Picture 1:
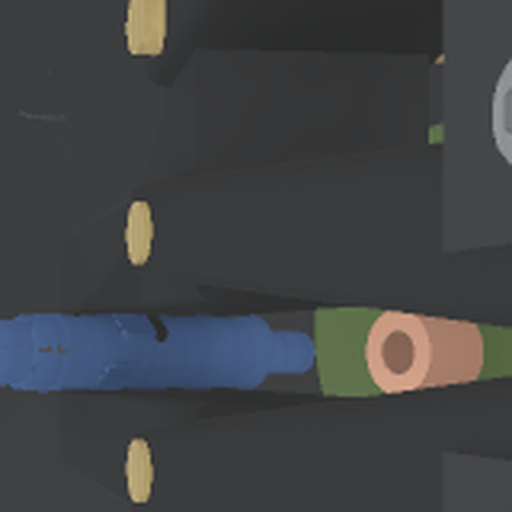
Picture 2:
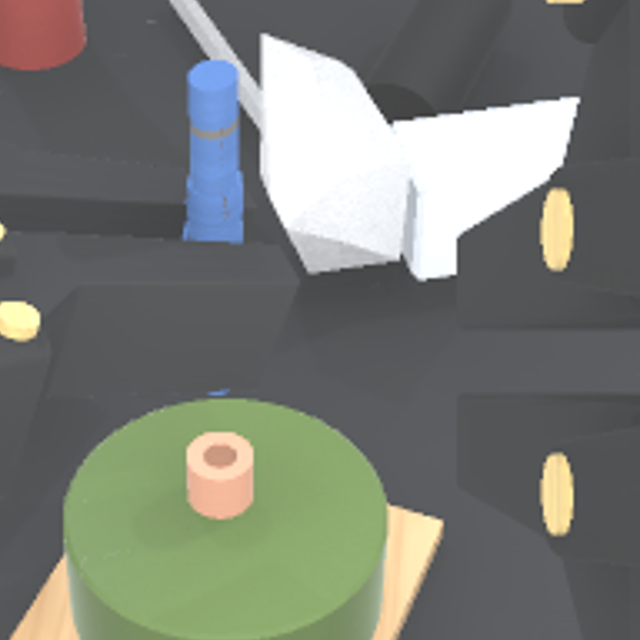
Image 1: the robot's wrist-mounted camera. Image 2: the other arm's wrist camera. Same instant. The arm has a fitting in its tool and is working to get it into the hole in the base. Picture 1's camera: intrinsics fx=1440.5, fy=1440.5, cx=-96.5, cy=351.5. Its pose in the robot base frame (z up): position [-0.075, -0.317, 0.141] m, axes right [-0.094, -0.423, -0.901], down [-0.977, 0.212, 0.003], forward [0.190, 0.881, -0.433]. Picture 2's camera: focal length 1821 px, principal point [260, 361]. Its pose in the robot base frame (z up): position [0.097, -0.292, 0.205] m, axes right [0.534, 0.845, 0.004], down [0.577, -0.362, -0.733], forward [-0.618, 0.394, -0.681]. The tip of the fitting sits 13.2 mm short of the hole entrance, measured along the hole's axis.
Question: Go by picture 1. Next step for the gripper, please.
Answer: It's lined up and straight, so guide it straight in.
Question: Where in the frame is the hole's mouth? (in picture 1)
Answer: [397, 352]
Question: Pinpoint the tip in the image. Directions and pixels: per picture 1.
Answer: [301, 352]
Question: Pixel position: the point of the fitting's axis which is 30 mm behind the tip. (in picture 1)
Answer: [48, 352]
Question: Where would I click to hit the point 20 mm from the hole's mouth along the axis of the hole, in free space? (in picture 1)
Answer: [247, 352]
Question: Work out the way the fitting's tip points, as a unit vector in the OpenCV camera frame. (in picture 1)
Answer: [0.90, 0.00, 0.43]
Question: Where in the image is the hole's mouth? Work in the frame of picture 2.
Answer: [220, 455]
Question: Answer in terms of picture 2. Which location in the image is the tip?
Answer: [217, 384]
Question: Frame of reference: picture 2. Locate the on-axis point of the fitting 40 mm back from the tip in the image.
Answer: [213, 132]
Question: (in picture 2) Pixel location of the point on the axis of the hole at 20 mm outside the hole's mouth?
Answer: [218, 345]
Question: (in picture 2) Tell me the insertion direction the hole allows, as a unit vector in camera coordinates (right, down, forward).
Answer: [0.00, 0.73, 0.68]
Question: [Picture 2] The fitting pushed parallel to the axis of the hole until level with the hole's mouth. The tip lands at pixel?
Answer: [218, 456]
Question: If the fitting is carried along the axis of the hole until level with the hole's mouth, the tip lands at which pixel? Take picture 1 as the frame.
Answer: [398, 352]
